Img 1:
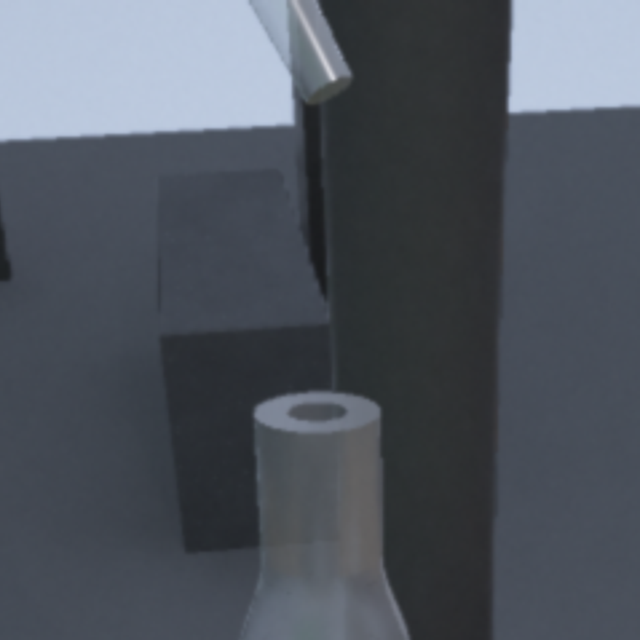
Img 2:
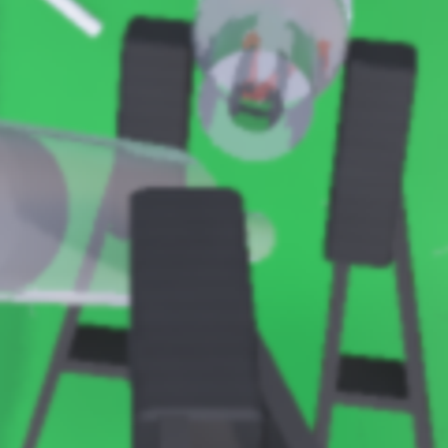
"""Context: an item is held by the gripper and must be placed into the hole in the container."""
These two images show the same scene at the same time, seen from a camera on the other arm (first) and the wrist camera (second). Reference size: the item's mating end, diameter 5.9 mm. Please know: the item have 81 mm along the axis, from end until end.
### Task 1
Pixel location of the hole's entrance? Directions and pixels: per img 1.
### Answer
[317, 411]
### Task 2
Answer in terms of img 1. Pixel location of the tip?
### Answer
[329, 90]
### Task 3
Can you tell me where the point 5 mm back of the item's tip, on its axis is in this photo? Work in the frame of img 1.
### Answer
[303, 40]
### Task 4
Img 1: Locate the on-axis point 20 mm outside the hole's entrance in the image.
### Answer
[311, 213]
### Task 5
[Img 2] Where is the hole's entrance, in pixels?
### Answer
[255, 106]
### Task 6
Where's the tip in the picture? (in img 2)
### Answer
[253, 236]
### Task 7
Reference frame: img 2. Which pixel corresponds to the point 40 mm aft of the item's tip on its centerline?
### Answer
[11, 211]
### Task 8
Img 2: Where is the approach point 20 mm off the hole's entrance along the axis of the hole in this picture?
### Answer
[243, 164]
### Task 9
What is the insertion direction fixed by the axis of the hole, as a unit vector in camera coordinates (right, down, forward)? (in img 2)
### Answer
[0.12, -0.35, 0.93]
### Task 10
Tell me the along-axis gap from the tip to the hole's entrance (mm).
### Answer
31.6 mm
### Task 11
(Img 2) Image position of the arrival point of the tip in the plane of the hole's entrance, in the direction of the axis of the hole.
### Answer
[271, 135]
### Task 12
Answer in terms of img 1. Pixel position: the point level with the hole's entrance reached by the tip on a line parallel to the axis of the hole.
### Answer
[337, 421]
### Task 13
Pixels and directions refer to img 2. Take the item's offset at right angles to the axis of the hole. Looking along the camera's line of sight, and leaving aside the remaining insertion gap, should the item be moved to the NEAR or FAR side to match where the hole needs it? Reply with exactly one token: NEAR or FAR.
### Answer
NEAR
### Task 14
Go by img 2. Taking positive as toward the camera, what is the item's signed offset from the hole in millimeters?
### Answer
-3.1 mm
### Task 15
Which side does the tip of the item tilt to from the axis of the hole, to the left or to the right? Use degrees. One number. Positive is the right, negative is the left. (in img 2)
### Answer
30
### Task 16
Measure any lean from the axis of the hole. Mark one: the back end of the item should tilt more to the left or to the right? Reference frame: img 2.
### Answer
right
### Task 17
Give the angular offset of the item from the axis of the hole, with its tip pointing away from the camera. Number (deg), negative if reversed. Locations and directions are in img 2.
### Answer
19
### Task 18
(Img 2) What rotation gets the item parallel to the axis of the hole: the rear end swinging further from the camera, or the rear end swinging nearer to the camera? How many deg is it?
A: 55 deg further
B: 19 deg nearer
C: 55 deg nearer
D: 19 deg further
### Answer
D
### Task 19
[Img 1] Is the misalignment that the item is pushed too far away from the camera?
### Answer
No
